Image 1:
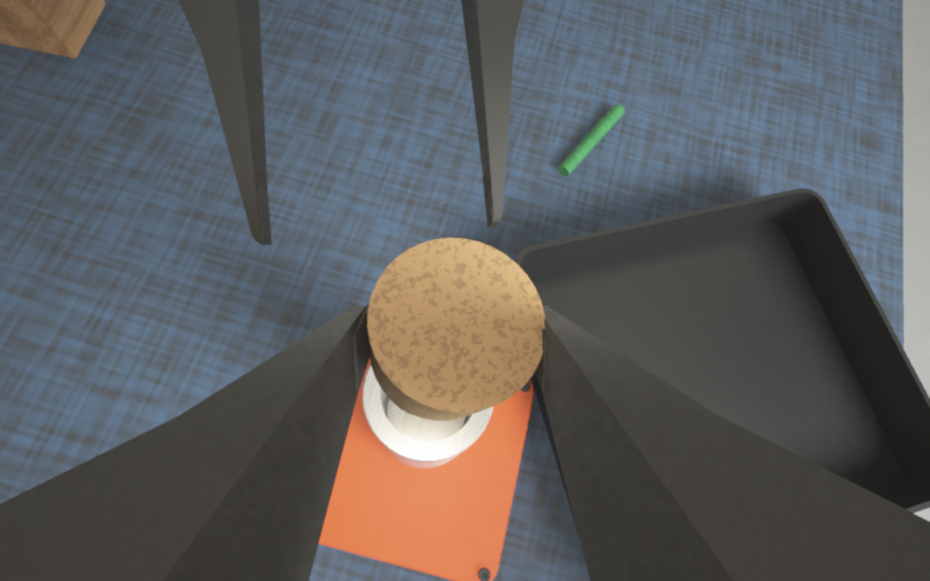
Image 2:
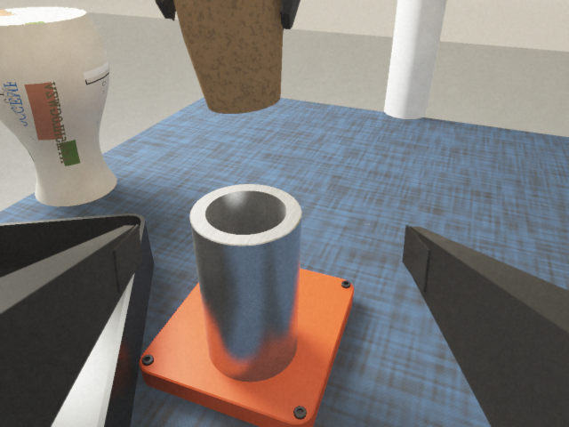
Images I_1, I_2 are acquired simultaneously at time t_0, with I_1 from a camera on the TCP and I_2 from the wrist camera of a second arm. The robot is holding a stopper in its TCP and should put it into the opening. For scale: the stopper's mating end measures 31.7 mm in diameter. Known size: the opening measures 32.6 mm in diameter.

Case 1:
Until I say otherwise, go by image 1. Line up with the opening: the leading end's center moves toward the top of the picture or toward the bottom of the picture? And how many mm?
Up, 1 mm

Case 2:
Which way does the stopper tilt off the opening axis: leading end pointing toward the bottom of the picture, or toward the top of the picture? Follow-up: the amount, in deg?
0°

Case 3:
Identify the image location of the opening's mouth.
(429, 392)

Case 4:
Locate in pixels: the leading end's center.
(428, 368)

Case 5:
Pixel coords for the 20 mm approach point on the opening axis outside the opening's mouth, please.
(430, 381)

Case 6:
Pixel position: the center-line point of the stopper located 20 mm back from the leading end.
(439, 350)

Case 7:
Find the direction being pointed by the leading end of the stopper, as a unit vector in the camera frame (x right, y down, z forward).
[-0.19, 0.33, 0.92]

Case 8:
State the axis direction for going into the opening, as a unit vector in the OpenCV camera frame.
[-0.08, 0.34, 0.94]

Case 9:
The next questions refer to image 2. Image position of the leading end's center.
(244, 100)

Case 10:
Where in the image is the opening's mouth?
(246, 211)

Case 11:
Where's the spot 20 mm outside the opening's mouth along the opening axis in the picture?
(243, 166)

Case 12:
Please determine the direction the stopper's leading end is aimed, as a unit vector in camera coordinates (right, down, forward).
[0.10, 0.84, 0.54]

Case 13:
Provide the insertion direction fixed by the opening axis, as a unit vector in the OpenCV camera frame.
[-0.01, 0.84, 0.55]

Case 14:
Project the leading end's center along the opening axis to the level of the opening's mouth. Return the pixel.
(249, 210)

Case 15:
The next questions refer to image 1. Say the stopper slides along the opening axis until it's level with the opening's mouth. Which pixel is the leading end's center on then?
(425, 394)

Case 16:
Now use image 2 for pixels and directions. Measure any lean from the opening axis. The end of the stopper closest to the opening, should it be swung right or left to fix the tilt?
It should be swung left.

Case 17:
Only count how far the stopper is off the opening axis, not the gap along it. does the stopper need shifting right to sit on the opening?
no

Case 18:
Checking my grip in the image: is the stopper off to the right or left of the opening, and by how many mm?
Right, 1 mm
